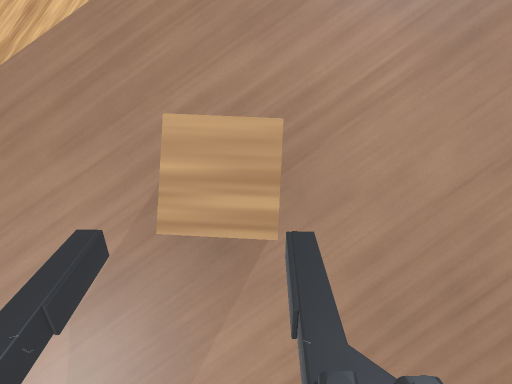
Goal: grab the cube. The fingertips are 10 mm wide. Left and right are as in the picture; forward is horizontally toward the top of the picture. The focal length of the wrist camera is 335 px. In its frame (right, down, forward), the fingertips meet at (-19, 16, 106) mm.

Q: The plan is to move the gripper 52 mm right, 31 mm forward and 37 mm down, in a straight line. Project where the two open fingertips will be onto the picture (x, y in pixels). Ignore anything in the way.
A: (268, 158) and (403, 159)

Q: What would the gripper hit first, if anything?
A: The cube

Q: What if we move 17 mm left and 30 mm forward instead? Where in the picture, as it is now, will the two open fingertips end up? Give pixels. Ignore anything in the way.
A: (53, 150) and (230, 150)

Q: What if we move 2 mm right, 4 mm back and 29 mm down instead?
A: (145, 244) and (286, 245)
